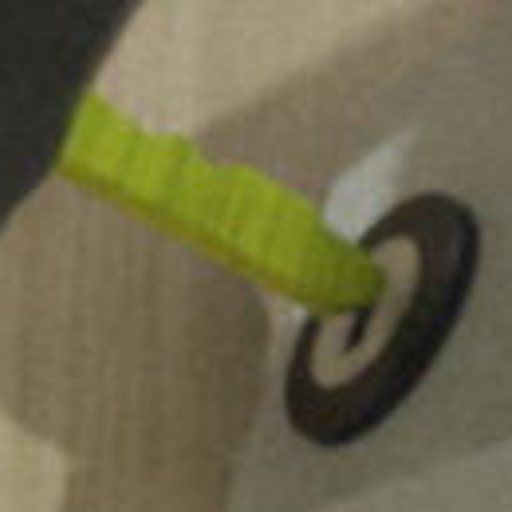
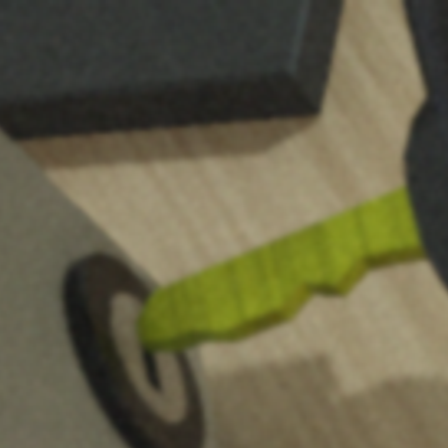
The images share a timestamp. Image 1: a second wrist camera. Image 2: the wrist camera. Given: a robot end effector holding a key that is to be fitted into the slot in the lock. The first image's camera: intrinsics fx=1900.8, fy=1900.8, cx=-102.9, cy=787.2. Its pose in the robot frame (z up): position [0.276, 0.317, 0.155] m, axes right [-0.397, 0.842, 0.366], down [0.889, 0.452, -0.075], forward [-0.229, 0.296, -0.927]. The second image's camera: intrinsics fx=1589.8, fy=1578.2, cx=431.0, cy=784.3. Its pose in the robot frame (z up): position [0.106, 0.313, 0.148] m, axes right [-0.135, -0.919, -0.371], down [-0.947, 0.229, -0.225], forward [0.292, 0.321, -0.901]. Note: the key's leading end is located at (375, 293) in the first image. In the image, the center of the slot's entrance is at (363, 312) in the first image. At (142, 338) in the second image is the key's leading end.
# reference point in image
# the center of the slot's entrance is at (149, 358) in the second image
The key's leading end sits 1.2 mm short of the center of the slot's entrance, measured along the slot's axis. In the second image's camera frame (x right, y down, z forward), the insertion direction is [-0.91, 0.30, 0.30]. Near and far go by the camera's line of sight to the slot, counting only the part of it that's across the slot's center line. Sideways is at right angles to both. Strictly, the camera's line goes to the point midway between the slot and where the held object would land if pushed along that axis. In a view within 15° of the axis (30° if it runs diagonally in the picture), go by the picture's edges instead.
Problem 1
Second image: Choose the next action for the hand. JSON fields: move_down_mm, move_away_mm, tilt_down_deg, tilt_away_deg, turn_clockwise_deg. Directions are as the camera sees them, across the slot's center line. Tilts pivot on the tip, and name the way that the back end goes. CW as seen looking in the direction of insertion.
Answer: {"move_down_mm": 1.9, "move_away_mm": 2.5, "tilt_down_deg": -2, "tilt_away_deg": -2, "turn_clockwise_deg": 3}
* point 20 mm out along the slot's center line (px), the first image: (156, 192)
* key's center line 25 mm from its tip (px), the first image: (101, 142)
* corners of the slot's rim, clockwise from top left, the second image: (134, 319), (152, 335), (163, 397), (146, 382)
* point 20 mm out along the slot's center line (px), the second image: (335, 275)
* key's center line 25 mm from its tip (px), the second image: (388, 237)
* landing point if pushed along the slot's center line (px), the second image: (131, 343)
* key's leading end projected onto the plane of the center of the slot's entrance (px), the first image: (387, 300)
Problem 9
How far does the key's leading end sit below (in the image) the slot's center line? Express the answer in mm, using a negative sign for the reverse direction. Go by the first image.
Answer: -1.7
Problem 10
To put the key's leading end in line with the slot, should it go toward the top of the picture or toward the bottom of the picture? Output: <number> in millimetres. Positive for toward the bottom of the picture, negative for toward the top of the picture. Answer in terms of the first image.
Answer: 1.7
